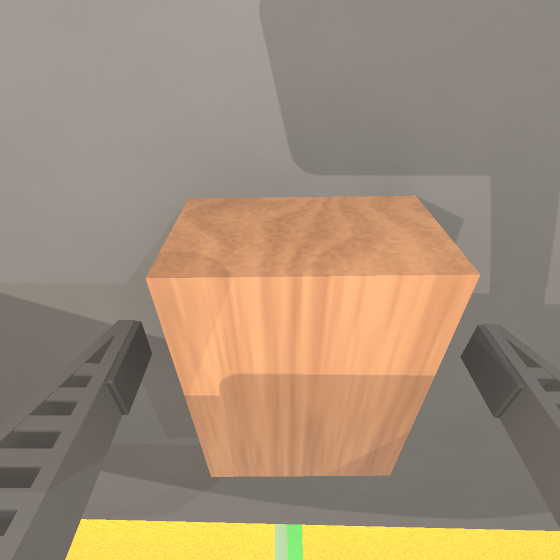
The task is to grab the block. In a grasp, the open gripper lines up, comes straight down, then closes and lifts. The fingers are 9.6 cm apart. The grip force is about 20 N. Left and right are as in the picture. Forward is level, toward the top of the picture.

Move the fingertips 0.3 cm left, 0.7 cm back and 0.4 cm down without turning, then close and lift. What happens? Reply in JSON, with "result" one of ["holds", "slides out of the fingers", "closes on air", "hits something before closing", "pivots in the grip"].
{"result": "holds"}

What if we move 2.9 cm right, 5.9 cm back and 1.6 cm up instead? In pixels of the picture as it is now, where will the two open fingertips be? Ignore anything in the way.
(250, 480) and (509, 481)
